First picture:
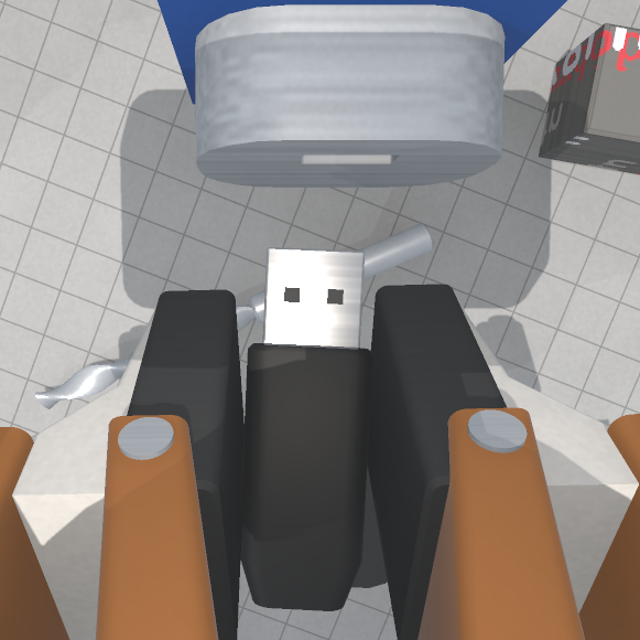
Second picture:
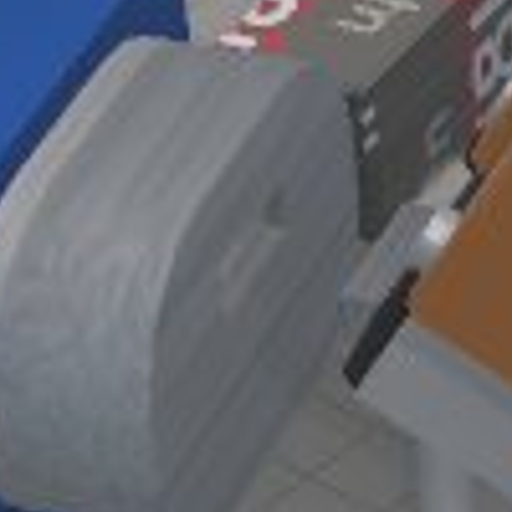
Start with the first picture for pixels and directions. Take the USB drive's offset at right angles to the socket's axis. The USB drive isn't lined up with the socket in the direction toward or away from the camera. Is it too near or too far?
Too near
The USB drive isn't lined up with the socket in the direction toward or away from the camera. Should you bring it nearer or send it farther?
Farther
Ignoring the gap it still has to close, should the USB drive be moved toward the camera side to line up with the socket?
No
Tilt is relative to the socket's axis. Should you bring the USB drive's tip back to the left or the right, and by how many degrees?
The left, 3°
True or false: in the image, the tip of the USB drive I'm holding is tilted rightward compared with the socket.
True
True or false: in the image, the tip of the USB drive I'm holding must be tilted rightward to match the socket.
False
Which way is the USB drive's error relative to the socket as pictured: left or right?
Left
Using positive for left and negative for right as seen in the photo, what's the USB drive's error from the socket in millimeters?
+4.2 mm
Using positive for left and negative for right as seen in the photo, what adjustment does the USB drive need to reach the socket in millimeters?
-4.2 mm
